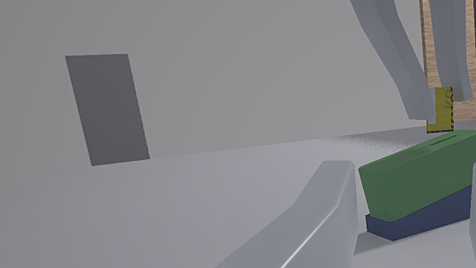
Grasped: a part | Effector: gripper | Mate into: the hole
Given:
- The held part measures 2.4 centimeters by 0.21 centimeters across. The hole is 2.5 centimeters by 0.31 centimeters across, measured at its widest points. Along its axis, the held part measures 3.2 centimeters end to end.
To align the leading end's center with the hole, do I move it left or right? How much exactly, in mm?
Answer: 1.1 mm right
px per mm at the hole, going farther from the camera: 0.3
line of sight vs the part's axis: 87°
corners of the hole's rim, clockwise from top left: (429, 145), (454, 135), (457, 135), (431, 145)
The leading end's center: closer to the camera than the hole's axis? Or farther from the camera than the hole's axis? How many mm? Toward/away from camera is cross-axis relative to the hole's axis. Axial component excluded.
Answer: Hard to tell from this view: probably between 3.0 mm closer and 12.0 mm farther. I'd look again from closer, or from another side.
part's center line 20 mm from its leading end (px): (439, 104)
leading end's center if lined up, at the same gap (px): (441, 132)
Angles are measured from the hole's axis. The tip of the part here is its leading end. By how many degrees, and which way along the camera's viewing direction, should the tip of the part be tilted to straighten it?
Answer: 8° away from the camera
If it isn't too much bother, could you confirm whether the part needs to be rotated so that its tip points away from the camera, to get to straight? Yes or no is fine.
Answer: Yes
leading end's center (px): (440, 132)
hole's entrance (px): (443, 140)
